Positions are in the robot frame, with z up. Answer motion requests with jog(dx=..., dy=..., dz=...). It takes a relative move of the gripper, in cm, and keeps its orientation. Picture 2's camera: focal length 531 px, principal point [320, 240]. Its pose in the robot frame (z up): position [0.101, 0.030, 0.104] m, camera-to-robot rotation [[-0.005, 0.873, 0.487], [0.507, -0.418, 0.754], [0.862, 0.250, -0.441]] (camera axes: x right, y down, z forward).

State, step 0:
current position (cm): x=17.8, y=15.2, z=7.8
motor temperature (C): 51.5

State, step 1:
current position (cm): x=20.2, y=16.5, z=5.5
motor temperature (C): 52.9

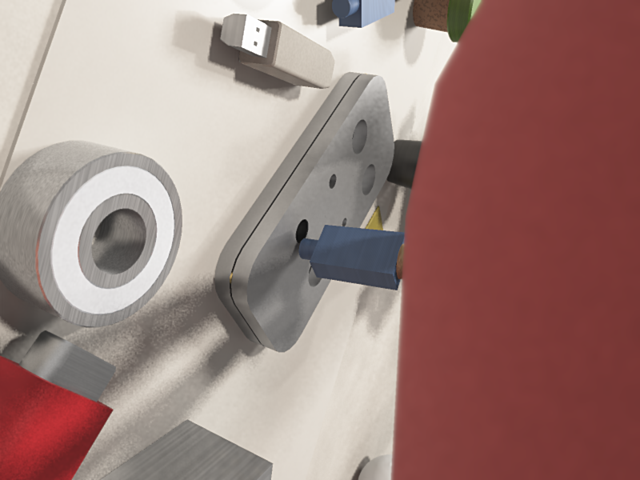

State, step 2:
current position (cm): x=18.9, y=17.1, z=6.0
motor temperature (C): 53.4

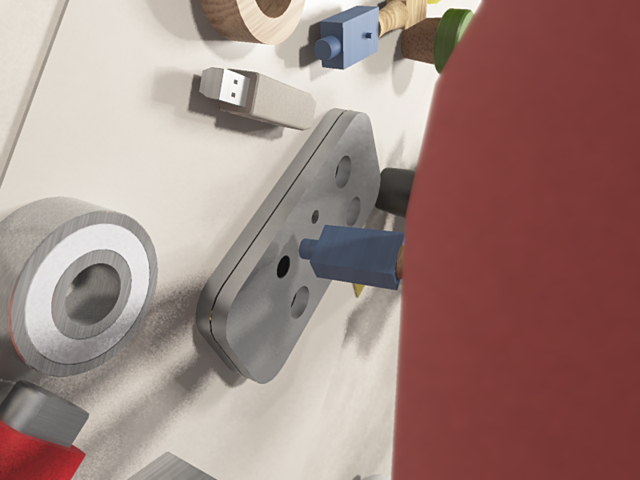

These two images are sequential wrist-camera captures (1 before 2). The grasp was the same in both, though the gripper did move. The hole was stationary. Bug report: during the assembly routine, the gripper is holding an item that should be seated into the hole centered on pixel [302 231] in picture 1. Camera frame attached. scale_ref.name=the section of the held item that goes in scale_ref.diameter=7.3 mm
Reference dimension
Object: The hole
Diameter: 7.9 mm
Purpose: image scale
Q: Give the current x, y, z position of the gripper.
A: x=18.9, y=17.1, z=6.0

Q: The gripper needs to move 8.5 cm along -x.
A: jog(dx=-8.5, dy=0.0, dz=0.0)
